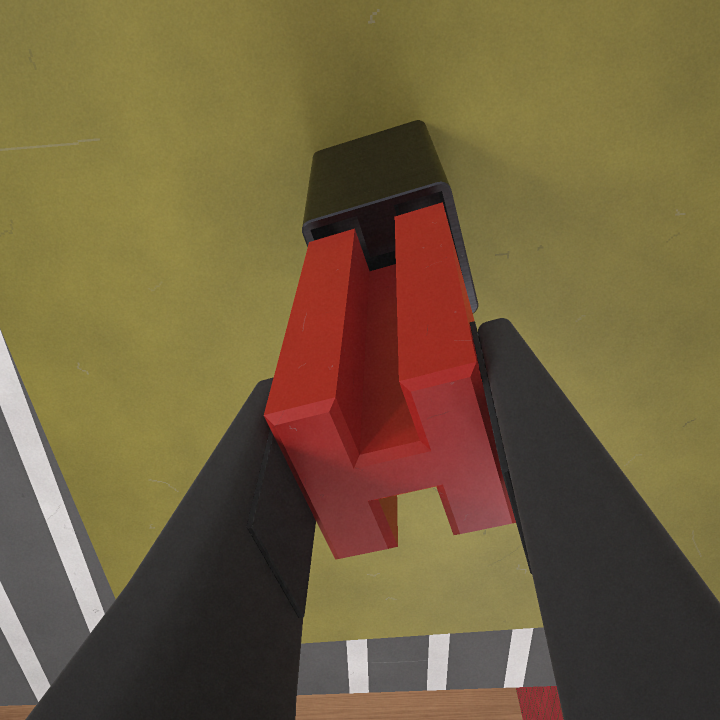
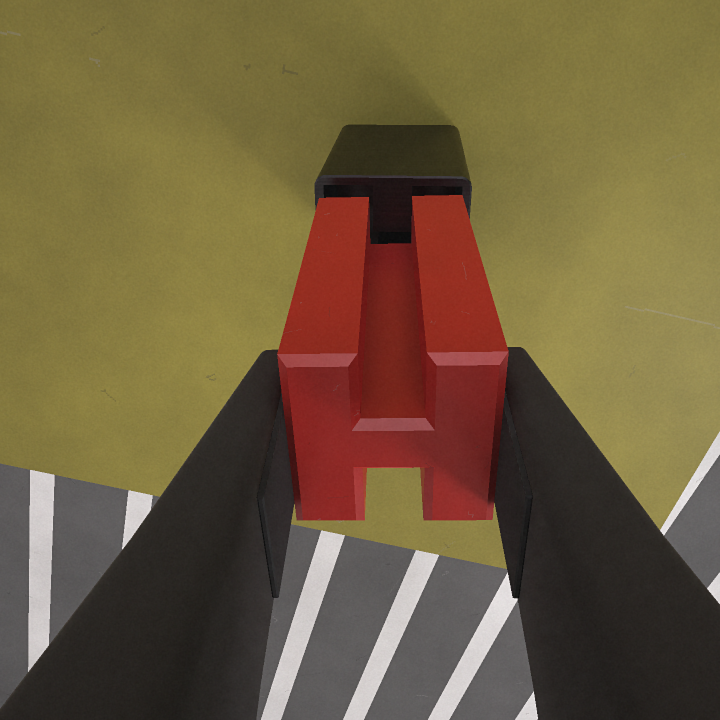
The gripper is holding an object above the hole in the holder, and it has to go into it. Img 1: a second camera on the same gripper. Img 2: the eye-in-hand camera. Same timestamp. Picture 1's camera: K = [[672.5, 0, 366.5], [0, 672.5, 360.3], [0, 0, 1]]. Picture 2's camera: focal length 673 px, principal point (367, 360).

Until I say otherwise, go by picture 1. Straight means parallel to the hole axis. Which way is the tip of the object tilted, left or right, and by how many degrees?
Right, 2.7 degrees

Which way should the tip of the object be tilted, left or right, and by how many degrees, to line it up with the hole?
Left, 2.7 degrees
